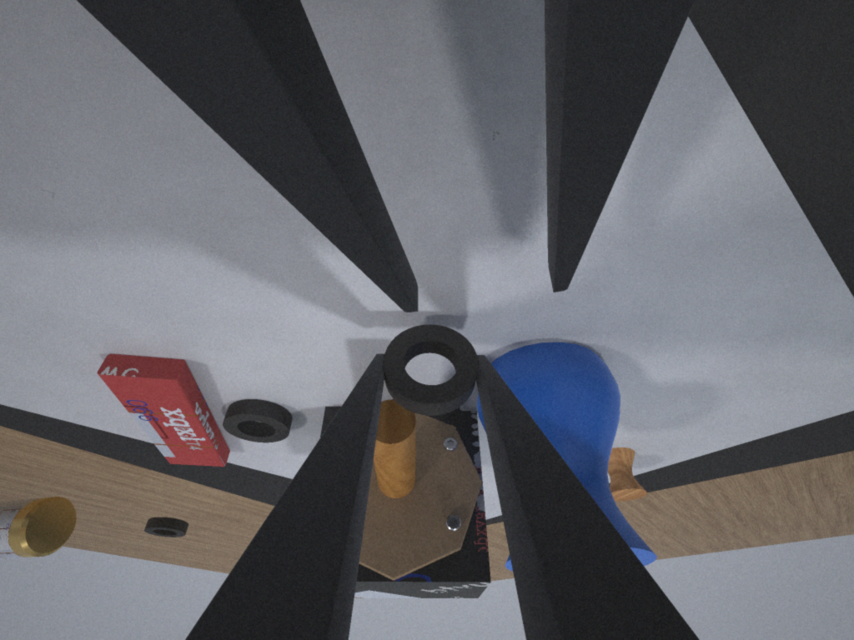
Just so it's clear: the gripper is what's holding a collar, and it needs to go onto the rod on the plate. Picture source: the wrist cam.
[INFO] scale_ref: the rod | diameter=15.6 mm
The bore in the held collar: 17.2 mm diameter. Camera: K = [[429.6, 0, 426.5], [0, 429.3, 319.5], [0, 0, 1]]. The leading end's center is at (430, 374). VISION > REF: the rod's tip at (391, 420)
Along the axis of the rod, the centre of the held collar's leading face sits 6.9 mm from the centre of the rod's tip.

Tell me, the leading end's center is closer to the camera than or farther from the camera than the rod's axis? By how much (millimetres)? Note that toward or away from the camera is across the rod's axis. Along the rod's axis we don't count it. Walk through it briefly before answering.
Leading end at (430, 374), rod at (391, 420)
Gap along the axis ≈ 6.9 mm
Pushed straight on, it lands at (429, 385)
Its miss has a component of 34.6 px farther from the camera
Scale that way ≈ 2.7 px/mm
Offset = 34.6 / 2.7 = 12.8 mm
=> 12.8 mm farther
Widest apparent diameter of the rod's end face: 49 px
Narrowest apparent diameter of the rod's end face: 44 px
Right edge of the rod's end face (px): (415, 420)
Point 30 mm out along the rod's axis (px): (387, 368)
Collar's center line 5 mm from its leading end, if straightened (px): (430, 366)
